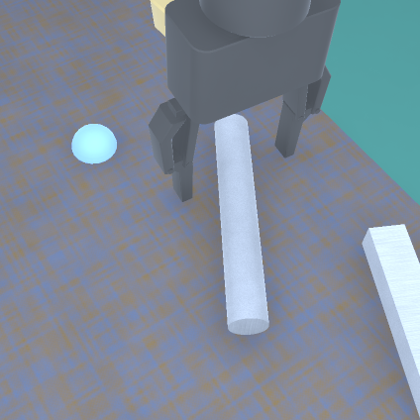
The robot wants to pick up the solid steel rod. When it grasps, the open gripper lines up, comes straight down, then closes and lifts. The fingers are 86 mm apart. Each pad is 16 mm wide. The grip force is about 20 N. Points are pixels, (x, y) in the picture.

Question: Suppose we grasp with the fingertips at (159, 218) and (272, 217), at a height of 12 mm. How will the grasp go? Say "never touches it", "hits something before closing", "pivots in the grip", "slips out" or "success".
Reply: success
